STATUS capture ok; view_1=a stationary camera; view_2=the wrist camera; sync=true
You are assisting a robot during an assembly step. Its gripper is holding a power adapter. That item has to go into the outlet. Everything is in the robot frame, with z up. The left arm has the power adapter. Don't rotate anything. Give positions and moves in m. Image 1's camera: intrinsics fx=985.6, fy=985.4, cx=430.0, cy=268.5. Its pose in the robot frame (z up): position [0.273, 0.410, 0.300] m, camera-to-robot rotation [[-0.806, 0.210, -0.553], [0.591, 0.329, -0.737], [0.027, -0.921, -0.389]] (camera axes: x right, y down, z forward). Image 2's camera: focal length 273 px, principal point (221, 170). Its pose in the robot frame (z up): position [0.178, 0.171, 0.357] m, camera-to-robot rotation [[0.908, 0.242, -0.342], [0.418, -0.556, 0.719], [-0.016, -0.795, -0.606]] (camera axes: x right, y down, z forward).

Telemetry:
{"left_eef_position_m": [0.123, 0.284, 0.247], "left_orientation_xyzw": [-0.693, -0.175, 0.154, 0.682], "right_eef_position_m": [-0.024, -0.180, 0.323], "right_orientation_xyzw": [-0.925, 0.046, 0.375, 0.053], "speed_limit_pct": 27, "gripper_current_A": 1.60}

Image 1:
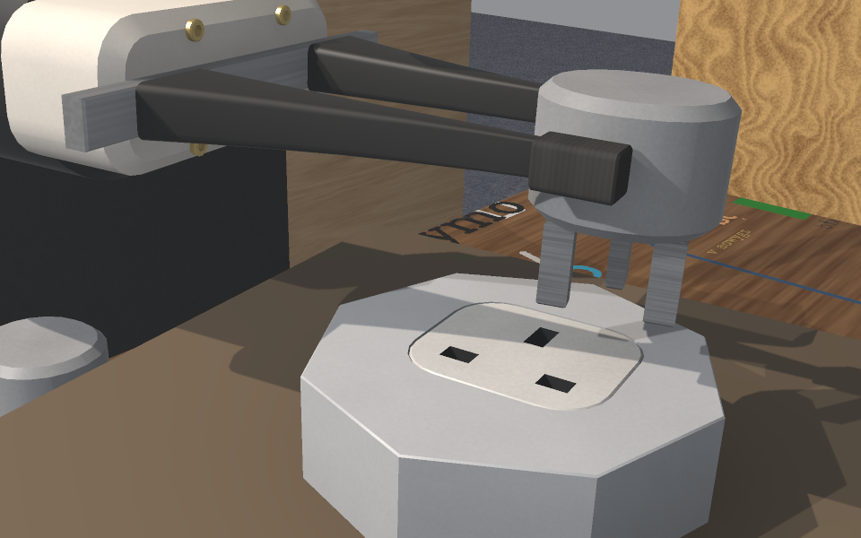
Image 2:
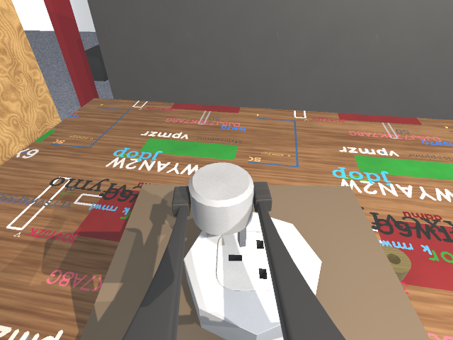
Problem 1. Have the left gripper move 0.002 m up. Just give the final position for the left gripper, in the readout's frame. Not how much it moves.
[0.123, 0.284, 0.249]

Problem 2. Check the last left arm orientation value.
[-0.693, -0.175, 0.154, 0.682]

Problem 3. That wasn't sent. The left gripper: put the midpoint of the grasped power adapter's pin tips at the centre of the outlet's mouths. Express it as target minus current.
[0.019, -0.005, -0.010]
